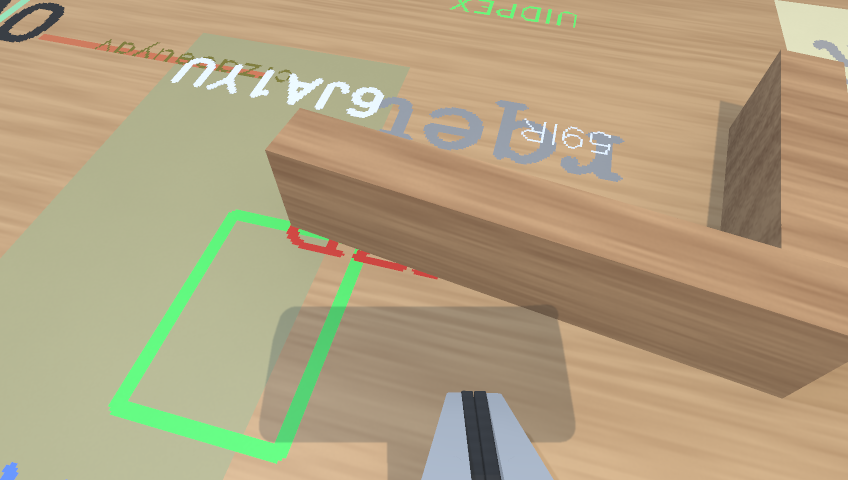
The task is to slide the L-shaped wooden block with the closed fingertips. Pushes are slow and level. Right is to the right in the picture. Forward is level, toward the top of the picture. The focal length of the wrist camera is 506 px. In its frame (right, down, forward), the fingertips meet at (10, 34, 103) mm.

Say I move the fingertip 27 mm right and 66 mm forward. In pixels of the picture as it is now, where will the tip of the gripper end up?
(554, 167)

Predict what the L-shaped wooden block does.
It slides, and turns clockwise by about 25° (seen from above).

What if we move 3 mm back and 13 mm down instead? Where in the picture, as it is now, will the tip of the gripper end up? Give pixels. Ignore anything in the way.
(468, 437)

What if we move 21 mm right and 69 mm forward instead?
(534, 160)

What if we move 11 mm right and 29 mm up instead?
(554, 347)
